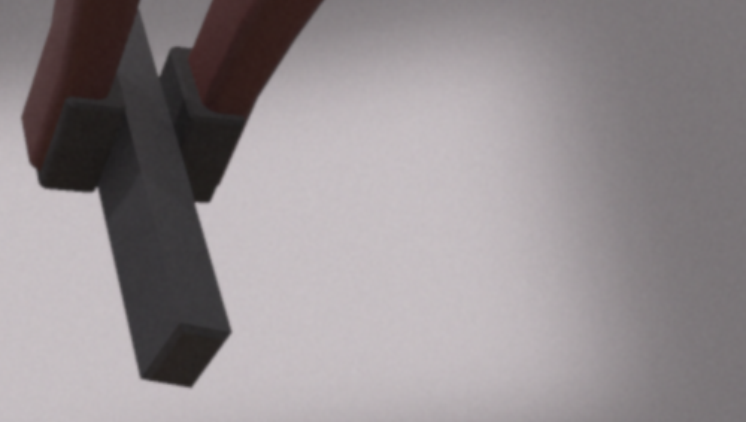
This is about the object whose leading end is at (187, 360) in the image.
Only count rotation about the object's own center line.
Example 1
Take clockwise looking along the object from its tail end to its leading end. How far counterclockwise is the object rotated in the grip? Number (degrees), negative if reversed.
10
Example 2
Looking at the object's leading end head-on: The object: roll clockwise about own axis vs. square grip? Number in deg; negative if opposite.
10
